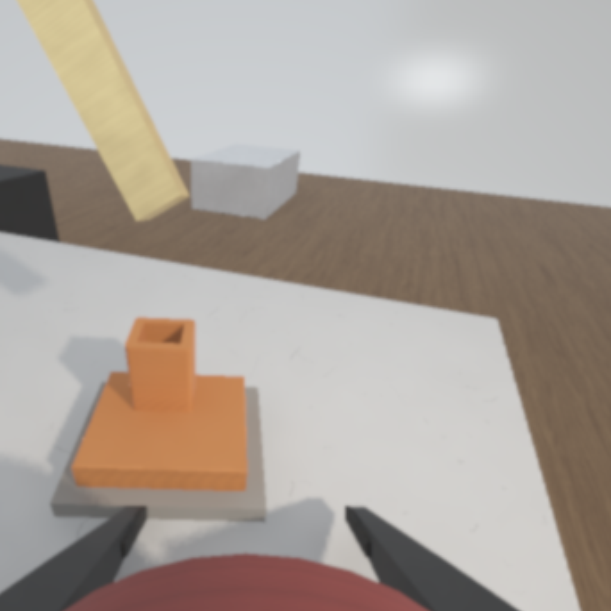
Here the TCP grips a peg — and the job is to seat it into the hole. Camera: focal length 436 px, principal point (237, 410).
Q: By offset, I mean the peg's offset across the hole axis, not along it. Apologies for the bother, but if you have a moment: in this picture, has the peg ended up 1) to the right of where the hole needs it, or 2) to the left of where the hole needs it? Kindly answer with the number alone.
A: 1
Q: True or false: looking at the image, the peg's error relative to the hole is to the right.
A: True
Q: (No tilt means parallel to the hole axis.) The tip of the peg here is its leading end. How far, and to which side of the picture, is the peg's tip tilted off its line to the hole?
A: 26° to the right
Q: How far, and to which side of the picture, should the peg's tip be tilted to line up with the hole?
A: 26° to the left
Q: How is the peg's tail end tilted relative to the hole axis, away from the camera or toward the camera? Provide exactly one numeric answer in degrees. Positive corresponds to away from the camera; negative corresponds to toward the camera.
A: 20
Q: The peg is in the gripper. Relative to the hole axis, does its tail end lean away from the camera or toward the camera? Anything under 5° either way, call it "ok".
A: Away
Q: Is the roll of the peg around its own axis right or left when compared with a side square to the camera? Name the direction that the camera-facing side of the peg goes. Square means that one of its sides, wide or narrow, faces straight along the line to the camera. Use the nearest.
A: Left
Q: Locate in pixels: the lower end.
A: (164, 208)
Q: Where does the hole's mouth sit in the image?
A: (161, 332)
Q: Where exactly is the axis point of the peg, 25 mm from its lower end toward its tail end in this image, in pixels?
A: (128, 139)
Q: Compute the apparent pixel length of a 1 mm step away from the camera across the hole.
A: 1.0
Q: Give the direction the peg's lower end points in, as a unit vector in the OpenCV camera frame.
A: [0.45, 0.82, 0.35]
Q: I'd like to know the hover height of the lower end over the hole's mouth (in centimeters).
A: 5.3
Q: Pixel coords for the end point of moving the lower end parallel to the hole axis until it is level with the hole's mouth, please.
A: (171, 332)
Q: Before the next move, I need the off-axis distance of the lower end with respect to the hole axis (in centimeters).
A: 0.4
